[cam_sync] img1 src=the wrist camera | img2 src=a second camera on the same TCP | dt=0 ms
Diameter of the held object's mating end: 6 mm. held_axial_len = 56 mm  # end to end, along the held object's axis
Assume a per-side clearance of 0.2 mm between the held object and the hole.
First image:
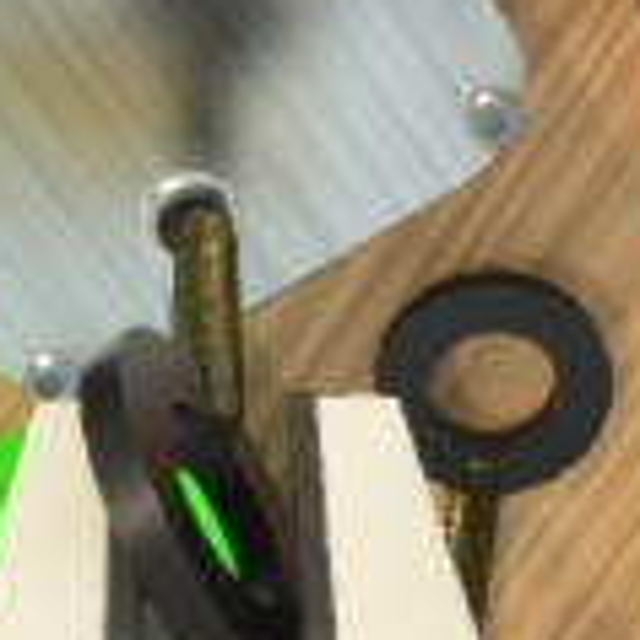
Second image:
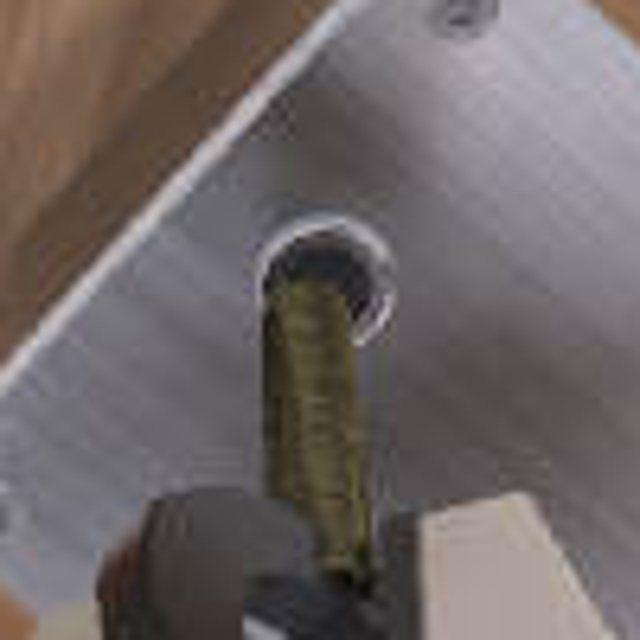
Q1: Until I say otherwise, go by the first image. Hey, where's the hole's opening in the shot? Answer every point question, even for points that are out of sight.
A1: (190, 227)
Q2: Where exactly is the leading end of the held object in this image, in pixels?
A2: (206, 240)
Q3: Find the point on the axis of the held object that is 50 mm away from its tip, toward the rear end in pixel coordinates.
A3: (204, 580)
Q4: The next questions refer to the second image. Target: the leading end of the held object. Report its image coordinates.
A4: (305, 319)
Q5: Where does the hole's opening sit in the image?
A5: (325, 290)
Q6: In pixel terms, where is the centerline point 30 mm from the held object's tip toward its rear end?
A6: (321, 571)
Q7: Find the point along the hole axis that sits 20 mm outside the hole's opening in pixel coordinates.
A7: (328, 418)
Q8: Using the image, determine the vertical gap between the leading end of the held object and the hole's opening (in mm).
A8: 3.1 mm
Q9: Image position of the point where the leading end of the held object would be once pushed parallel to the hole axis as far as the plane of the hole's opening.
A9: (305, 301)
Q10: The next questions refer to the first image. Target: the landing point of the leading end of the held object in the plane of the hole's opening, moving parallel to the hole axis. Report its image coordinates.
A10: (206, 223)
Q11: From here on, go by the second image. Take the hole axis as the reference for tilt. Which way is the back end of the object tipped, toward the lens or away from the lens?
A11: Away from the lens
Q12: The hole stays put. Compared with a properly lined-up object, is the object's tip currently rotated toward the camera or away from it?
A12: The tip is rotated 4° toward the camera.
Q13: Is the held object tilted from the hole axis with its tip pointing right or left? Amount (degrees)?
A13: left, 1°
